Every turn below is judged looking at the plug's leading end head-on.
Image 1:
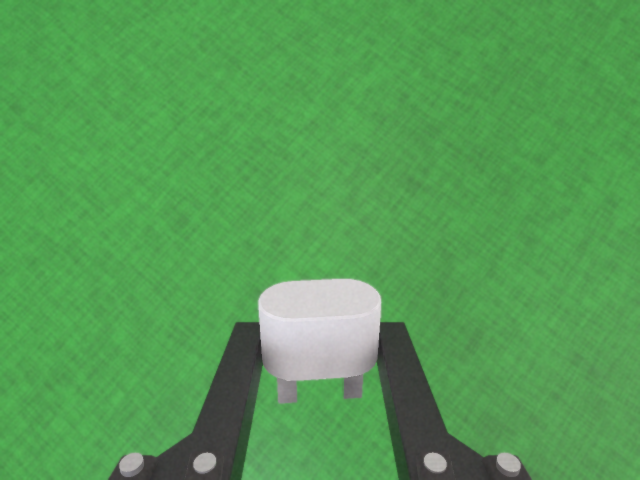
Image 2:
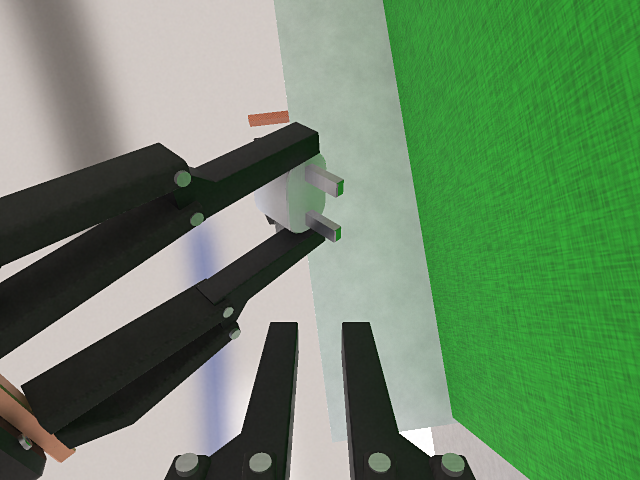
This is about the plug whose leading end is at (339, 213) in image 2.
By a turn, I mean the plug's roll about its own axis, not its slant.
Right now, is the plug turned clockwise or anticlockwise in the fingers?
clockwise

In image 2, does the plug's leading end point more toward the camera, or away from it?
toward

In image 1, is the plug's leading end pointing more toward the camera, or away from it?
away
